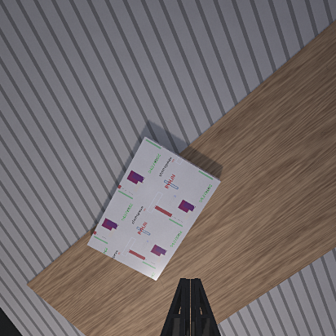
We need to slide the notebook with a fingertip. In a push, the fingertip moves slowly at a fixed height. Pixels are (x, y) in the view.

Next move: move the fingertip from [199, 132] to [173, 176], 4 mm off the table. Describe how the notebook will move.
It slides along with almost no turn.

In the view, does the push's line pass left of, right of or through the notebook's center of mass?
Through it

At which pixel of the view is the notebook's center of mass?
[151, 212]

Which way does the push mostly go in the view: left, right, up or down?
down
